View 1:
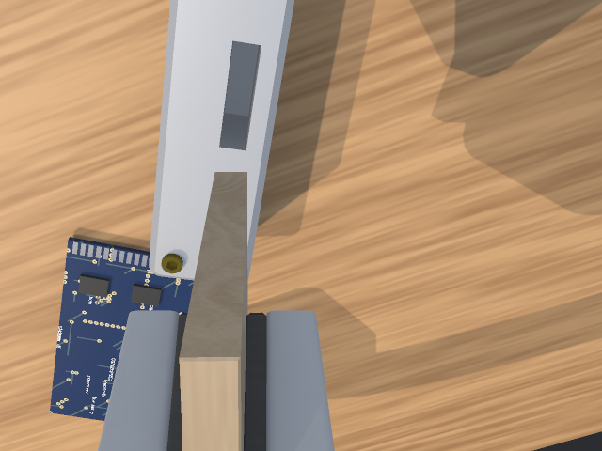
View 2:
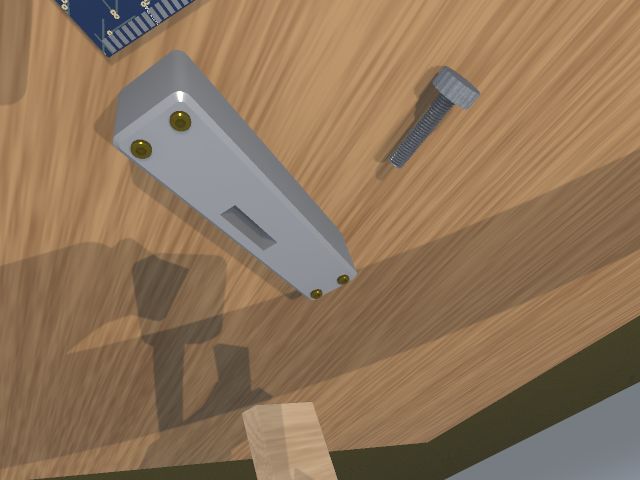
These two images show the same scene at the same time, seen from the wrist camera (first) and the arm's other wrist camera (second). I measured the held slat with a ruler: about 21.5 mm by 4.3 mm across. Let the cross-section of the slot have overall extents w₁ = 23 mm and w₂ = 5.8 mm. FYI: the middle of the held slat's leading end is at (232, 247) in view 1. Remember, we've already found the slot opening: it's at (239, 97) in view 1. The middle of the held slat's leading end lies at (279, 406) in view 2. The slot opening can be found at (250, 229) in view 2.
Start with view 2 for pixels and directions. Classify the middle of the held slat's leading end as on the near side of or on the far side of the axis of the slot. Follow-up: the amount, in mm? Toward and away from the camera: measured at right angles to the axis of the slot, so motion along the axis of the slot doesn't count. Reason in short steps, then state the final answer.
View 2: tip at (279, 406), slot at (250, 229)
View 1: tip at (232, 247), slot at (239, 97)
Let g be the gap along the axis, d the offset away from view 2's camera, and s the offset to the right in view 2
s ≈ -0.9 mm
In view 2 it looks 41.5 mm out along the axis: 0.72 g + 0.69 d = 41.5
In view 1 it looks 20.2 mm out along the axis: 0.35 g - 0.8 d - 0.49 s = 20.2
Solving: g = 57.3 mm, d = 0.4 mm
So: far side, 0.4 mm
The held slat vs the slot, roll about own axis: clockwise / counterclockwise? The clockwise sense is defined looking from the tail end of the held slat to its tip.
counterclockwise
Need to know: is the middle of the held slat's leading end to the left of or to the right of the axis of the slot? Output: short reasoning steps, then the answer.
Tip at (279, 406), slot at (250, 229)
Gap along the axis ≈ 57.2 mm
Pushed straight in, it lands at (247, 230)
Its miss has a component of 3.0 px left
Scale that way ≈ 3.17 px/mm
Offset = 3.0 / 3.17 = 0.9 mm
So: left
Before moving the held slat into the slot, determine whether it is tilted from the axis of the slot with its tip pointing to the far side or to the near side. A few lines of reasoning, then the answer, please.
If it were straight, the held slat would be seen about 70° from end-on
It's seen about 79° from end-on
Its tail end leans 79 - 70 = 9° to the far side, so its tip points to the near side
So: near side
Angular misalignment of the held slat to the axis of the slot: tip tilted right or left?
left
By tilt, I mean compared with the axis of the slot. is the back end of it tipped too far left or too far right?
right
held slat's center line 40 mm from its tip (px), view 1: (218, 416)
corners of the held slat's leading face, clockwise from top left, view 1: (215, 171), (247, 171), (247, 317), (217, 317)
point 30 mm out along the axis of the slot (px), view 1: (233, 160)
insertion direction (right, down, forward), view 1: [-0.04, -0.50, 0.86]
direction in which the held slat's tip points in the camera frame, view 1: [-0.06, -0.34, 0.94]
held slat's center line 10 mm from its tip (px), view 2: (292, 451)
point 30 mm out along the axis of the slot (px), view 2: (265, 307)
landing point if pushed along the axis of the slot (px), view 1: (244, 99)
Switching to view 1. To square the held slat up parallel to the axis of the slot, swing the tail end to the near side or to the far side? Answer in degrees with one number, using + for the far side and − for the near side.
11
